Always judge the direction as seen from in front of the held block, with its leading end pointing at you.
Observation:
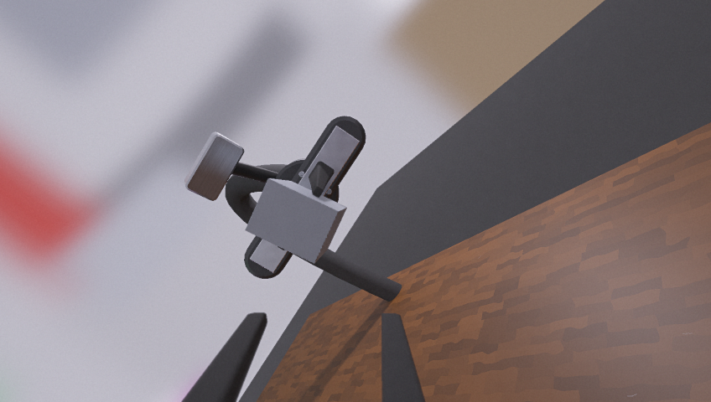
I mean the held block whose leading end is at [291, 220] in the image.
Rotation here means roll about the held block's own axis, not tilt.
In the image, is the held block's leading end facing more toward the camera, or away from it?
Toward
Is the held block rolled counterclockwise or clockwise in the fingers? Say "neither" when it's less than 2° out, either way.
Counterclockwise
